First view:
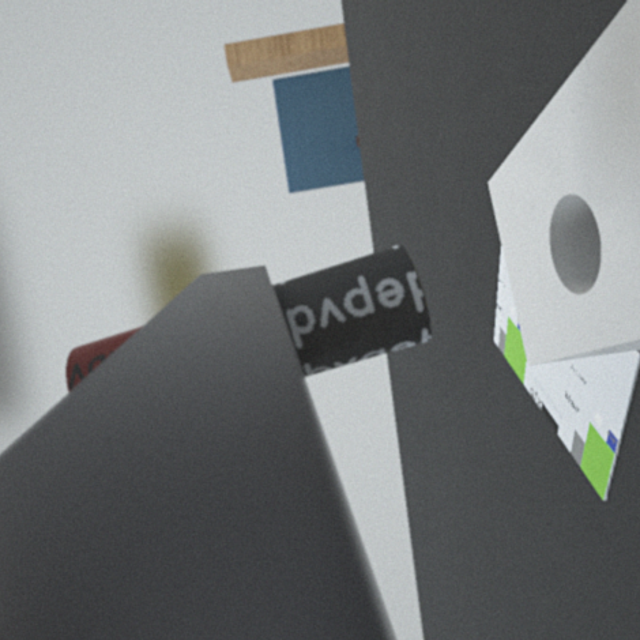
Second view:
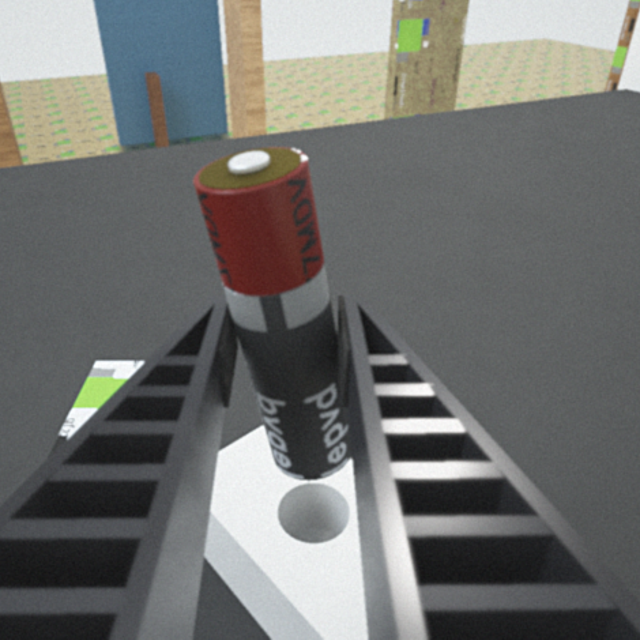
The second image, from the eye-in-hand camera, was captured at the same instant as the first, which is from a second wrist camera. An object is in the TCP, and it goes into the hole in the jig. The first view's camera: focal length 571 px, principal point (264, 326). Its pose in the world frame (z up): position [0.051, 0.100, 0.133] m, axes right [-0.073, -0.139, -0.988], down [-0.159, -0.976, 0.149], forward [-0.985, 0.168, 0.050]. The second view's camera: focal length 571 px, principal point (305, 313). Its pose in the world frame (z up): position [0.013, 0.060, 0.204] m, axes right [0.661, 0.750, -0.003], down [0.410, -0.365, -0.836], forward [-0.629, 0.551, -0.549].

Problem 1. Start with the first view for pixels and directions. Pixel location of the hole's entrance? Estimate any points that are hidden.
(573, 244)

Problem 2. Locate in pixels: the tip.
(415, 292)

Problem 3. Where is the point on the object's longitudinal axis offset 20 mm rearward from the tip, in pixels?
(310, 324)

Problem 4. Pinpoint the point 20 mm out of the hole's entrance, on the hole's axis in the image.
(468, 261)

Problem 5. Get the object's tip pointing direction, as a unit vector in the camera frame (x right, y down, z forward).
[0.95, -0.29, -0.11]

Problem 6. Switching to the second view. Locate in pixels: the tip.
(313, 448)

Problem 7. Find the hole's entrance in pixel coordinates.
(313, 511)

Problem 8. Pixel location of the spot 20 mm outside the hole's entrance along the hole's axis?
(314, 458)

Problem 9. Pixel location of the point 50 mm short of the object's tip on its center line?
(268, 250)

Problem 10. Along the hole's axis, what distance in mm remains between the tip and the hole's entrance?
32.2 mm

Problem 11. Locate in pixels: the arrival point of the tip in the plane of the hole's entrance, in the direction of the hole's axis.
(312, 538)

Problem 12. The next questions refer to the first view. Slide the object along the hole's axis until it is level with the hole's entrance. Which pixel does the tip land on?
(595, 264)

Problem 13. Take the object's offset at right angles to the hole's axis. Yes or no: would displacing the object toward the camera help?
No

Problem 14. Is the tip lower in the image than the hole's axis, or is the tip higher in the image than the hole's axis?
Lower

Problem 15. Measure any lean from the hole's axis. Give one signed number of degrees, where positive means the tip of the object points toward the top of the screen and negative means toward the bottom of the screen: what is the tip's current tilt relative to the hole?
9

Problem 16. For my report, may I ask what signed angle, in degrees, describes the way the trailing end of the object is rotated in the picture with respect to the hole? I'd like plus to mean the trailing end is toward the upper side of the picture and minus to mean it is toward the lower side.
-9°

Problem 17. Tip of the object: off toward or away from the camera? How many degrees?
Toward, 3°

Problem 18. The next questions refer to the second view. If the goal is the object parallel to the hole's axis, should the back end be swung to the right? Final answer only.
Yes

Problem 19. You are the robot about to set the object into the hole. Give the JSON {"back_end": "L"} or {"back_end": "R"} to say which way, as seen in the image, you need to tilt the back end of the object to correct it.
{"back_end": "R"}
